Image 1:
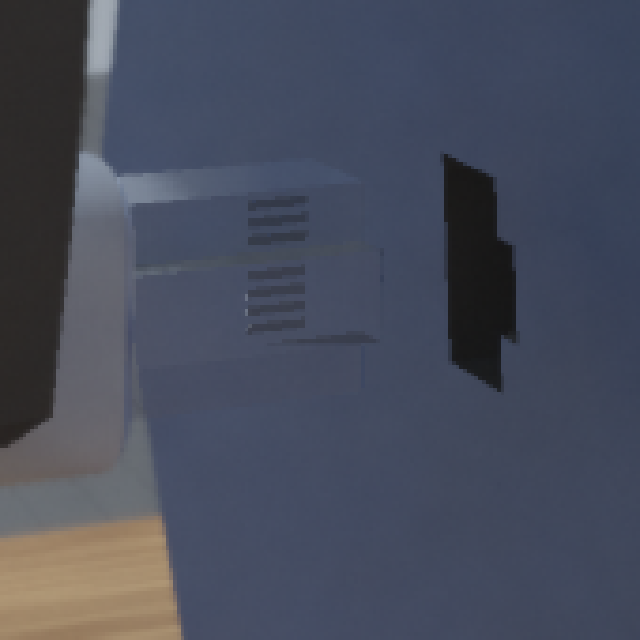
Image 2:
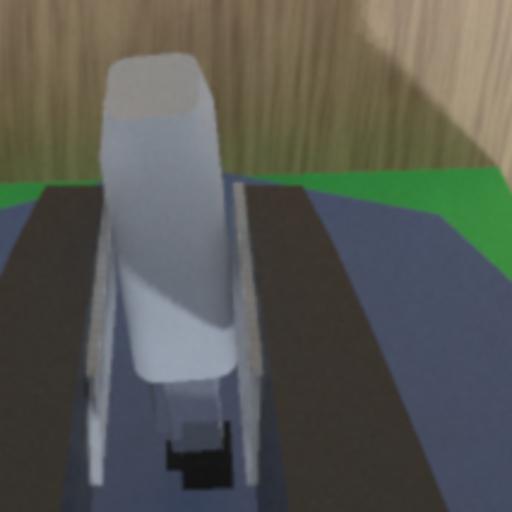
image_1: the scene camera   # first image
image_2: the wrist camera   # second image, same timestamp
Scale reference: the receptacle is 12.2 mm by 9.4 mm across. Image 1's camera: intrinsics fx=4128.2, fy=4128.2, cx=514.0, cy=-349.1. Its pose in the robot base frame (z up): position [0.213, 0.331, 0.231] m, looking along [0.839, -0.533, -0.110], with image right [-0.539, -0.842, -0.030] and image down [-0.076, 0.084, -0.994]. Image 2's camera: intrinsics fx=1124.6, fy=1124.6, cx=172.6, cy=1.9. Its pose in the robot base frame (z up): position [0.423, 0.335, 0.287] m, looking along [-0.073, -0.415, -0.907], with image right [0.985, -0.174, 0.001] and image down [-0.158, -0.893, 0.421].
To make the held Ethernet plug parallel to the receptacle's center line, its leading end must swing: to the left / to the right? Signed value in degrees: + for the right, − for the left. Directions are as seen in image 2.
-3.8

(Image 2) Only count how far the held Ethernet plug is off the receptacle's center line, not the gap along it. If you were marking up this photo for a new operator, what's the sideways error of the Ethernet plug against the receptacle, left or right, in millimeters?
Left, 1 mm

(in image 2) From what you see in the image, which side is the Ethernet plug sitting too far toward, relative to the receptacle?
The left

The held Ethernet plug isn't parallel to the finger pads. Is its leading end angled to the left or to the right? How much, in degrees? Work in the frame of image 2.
right, 6.0°

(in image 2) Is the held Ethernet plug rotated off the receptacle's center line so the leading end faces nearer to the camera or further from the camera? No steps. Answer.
further

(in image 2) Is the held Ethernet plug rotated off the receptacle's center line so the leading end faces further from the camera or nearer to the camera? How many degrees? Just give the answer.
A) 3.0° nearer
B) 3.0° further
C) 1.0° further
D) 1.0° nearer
B

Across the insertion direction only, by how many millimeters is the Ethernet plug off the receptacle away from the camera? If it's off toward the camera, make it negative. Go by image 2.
-1 mm

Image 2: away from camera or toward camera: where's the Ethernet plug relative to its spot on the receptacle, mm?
toward camera, 1 mm
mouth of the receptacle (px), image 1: [472, 271]
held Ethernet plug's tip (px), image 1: [339, 273]
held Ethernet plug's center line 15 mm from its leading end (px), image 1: [86, 301]
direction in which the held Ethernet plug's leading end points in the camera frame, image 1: [0.88, -0.03, 0.48]
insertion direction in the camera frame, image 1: [0.91, -0.07, 0.41]
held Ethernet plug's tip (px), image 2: [197, 416]
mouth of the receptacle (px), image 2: [207, 454]
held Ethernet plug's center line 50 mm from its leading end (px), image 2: [155, 109]
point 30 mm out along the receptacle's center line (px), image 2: [200, 282]
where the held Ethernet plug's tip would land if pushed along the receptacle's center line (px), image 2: [198, 462]
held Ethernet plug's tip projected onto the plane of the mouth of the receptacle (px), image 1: [480, 252]
